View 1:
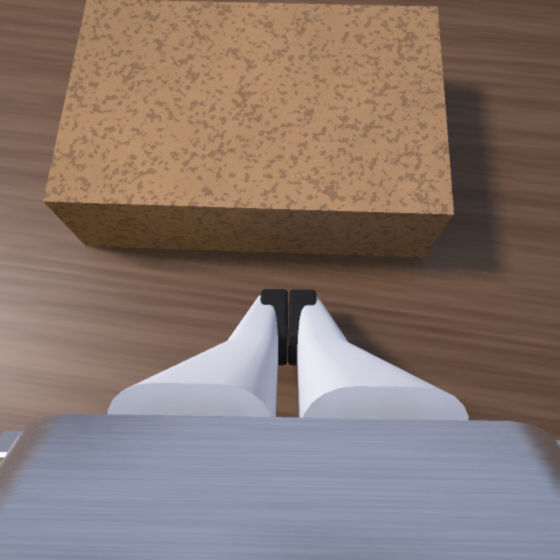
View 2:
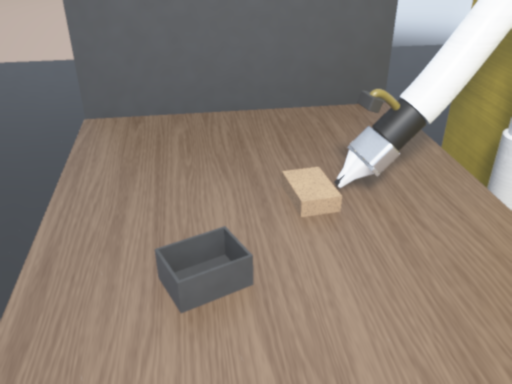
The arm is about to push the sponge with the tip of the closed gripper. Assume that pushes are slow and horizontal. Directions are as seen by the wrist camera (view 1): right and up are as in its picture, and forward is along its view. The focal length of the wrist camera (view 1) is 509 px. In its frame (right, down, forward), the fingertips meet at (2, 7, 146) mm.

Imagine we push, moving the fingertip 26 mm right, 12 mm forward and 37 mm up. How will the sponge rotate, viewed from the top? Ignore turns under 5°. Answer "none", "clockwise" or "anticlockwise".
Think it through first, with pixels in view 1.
The push goes from (288, 303) to (370, 182).
In view 1, it goes mostly up.
The center of mass is at (257, 129). Projected to the push's height, it's at (257, 136).
The push's line passes right of the center of mass.
Pushing up, right of the center of mass, turns it counterclockwise.
Answer: anticlockwise

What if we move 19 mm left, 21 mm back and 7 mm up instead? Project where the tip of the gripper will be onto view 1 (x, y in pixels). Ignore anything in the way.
(213, 278)

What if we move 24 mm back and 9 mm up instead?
(290, 270)

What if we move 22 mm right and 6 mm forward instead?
(363, 302)

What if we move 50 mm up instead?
(288, 128)
